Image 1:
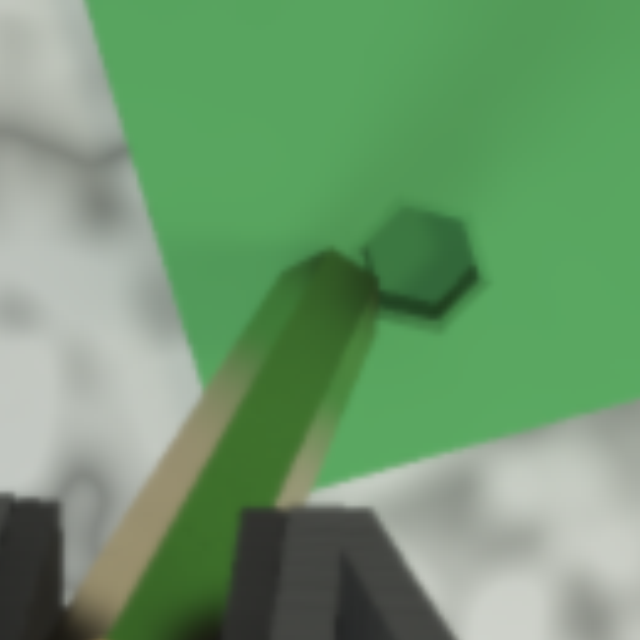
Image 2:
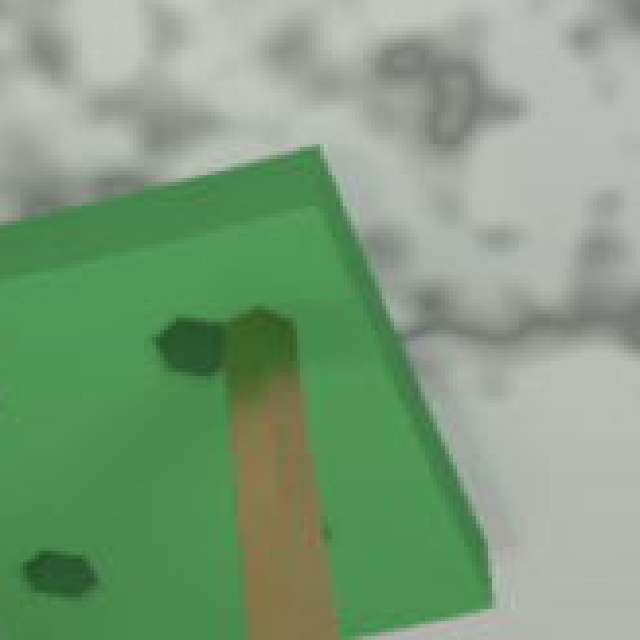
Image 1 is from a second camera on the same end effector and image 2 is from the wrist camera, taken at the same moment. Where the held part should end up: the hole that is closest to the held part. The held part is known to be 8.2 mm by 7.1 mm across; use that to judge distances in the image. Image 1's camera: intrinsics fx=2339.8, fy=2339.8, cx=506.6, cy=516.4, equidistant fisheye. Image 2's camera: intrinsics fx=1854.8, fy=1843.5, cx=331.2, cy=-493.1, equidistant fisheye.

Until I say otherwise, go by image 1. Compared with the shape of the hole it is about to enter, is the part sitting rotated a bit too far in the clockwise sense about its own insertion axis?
Yes

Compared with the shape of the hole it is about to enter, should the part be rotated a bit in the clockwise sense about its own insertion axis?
No

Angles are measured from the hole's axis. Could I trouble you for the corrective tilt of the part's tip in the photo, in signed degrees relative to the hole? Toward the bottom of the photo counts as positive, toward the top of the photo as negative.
+5°

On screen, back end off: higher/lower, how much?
Lower, 5°

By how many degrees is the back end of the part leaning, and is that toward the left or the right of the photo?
5°, toward the left.

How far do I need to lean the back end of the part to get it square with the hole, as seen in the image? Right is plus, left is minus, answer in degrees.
5°

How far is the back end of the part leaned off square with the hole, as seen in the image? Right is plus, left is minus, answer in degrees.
-5°

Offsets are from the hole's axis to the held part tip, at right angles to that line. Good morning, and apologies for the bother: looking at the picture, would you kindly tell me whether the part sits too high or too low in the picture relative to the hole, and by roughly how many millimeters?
Too low, by 2.5 mm

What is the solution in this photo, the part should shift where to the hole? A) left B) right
B
